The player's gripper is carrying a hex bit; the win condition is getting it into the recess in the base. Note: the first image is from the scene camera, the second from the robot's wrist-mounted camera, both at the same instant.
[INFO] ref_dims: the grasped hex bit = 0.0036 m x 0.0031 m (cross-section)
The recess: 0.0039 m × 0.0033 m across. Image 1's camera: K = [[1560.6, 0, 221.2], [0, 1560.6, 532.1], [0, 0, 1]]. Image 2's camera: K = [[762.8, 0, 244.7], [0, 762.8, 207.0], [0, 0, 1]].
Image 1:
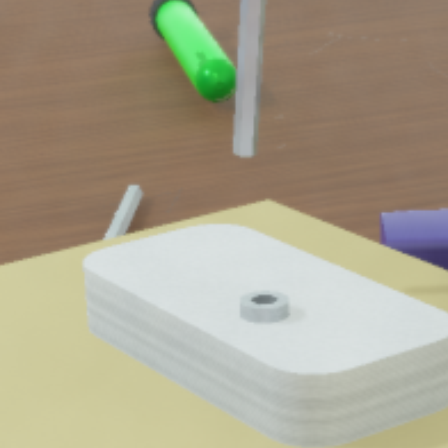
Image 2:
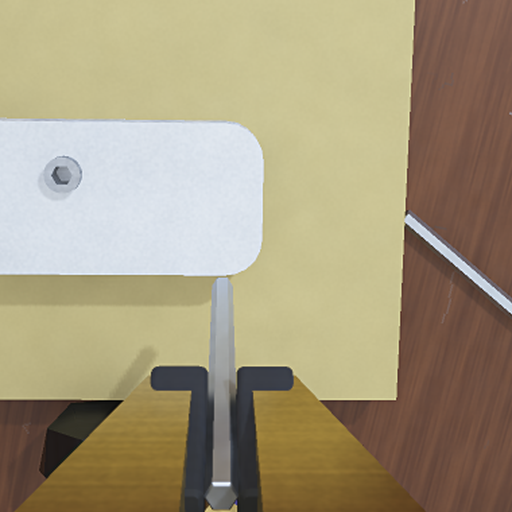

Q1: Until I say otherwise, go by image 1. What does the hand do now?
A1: Tilt the hex bit's back end 5° left and 3° closer to the camera, pivoting on its tip. Shift the hex bit 2 mm right and 34 mm closer to the camera. Then slide it straight in.

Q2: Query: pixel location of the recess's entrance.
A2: (264, 299)

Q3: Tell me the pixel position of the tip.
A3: (244, 154)

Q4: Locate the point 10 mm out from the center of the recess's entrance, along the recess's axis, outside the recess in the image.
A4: (262, 225)

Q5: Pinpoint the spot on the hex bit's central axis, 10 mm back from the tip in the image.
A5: (248, 85)

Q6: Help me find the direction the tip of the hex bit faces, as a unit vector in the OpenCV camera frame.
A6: [-0.05, 0.90, 0.44]

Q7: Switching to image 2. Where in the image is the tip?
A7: (222, 285)

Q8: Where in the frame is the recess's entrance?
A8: (61, 175)

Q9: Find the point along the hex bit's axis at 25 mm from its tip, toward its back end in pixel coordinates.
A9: (222, 349)

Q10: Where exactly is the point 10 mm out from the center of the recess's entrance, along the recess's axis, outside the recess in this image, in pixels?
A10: (49, 182)

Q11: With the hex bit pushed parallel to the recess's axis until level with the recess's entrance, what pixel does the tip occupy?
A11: (222, 271)

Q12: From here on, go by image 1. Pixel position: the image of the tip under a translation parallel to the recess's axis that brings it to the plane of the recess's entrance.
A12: (246, 218)

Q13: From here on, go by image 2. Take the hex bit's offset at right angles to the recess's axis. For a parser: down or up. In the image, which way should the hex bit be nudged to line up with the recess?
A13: up

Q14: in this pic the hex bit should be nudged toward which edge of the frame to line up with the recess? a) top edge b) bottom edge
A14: a
